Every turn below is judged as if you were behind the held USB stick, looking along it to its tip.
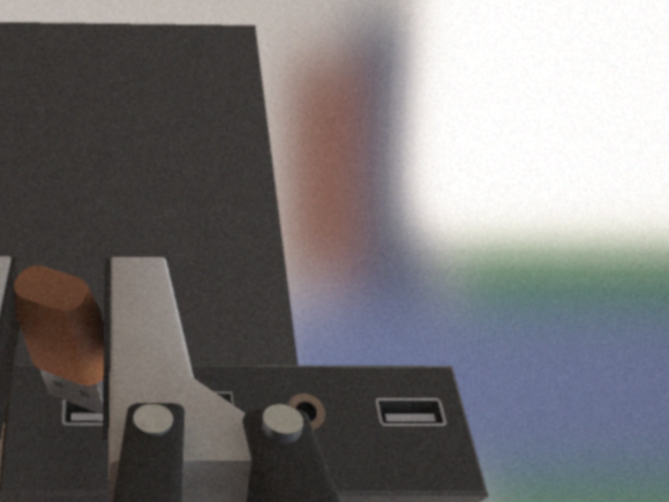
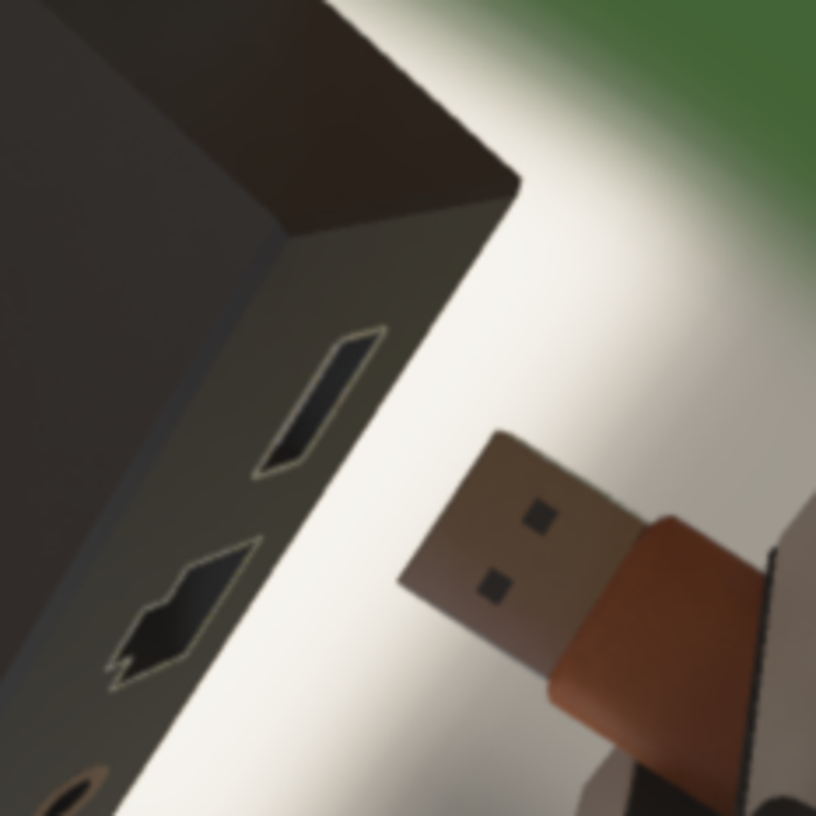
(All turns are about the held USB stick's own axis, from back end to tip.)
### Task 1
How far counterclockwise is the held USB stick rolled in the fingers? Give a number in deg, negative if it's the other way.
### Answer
-25
